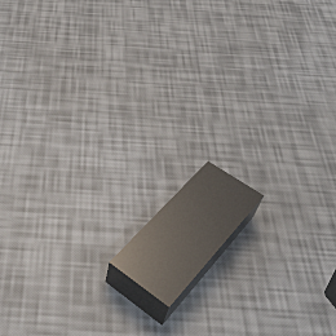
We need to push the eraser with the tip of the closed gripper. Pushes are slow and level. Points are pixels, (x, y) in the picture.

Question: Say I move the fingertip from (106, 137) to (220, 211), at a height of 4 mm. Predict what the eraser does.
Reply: It slides, and turns clockwise by about 25° (seen from above).
